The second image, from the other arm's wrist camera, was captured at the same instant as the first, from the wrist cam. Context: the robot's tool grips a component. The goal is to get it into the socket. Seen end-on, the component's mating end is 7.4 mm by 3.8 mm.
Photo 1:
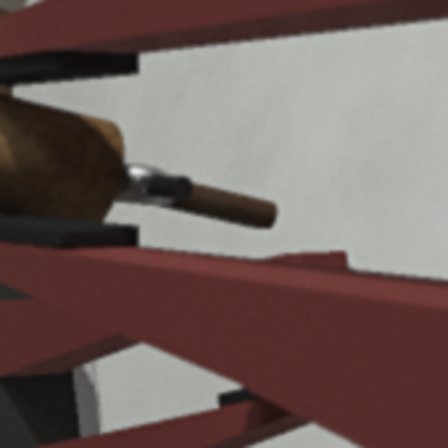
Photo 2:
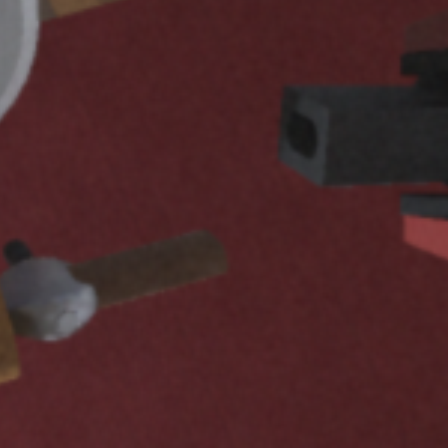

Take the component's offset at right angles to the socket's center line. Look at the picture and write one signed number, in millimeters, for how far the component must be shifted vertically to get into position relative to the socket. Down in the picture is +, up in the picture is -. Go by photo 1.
+16 mm
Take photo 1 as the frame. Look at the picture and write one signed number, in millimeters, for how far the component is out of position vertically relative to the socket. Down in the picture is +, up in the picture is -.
-16 mm
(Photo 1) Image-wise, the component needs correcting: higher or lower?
Lower
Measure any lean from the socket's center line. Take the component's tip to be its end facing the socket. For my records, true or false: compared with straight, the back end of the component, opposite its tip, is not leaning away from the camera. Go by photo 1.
True
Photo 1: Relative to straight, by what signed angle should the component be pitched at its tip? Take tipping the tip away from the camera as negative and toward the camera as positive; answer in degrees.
+2°
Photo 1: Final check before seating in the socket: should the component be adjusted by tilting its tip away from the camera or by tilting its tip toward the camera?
It should be adjusted by tilting its tip 2° toward the camera.
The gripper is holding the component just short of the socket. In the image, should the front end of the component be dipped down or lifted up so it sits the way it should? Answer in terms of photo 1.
up
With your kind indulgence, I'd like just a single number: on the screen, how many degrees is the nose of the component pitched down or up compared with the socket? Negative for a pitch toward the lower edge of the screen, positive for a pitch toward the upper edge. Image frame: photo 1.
-13°
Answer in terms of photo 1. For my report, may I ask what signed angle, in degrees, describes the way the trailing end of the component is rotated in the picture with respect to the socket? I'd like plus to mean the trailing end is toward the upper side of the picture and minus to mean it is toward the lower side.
+13°
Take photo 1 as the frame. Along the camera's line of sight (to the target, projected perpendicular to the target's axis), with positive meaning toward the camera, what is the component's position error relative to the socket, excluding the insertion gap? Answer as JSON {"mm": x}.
{"mm": 17}
